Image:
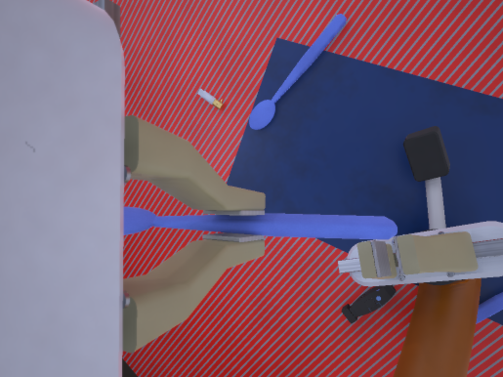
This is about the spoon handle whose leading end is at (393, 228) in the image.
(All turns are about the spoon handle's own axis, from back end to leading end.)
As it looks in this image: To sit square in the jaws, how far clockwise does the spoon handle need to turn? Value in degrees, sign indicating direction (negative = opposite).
-27
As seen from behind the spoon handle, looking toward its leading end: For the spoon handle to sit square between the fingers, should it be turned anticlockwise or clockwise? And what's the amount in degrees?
Anticlockwise, 27 degrees
